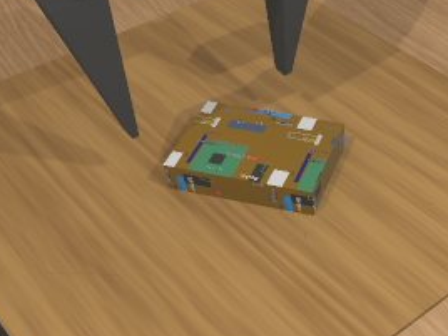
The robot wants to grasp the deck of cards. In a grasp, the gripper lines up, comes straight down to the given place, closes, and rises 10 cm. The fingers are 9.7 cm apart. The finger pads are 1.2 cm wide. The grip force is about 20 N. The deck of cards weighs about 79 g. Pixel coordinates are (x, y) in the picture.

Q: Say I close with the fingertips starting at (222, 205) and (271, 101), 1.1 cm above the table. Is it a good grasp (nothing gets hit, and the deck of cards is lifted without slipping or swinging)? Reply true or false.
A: true
